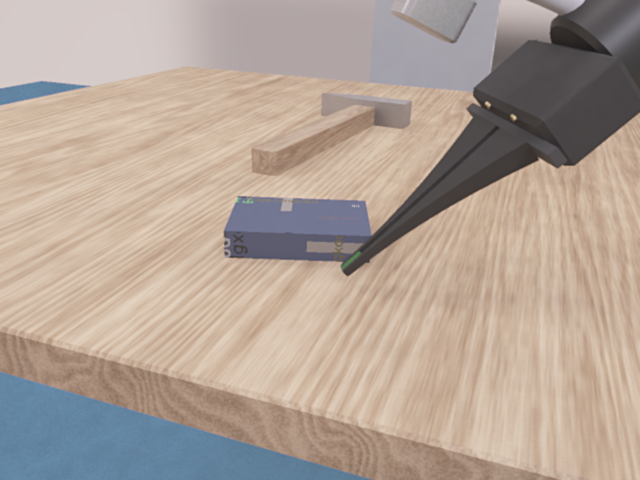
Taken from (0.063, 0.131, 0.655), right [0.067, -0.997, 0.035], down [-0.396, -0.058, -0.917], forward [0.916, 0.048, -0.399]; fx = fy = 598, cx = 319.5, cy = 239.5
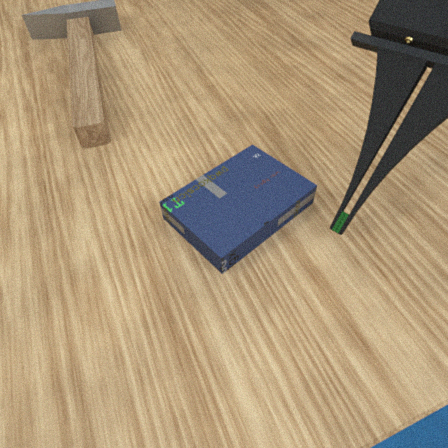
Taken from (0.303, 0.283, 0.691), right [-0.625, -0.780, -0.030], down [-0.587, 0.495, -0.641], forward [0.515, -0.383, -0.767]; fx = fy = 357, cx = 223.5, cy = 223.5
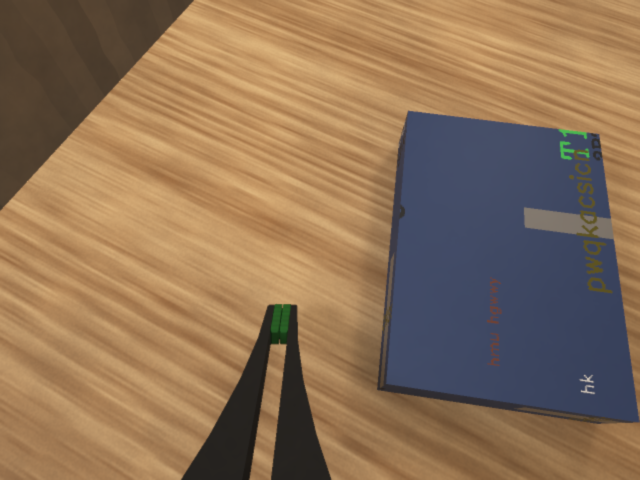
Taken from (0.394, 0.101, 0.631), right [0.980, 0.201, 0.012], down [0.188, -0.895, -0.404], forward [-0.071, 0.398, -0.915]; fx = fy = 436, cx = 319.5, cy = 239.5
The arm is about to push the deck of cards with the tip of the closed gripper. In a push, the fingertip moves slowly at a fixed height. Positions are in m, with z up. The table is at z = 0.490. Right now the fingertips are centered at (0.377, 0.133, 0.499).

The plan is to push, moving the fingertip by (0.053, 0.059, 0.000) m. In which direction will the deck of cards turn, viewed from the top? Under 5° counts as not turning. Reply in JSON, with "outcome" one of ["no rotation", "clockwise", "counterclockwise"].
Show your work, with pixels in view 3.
The push goes from (283, 309) to (469, 179).
In view 3, it goes mostly right.
The center of mass is at (494, 254).
The push's line passes above the center of mass.
Pushing right, above the center of mass, turns it clockwise.
Answer: {"outcome": "clockwise"}
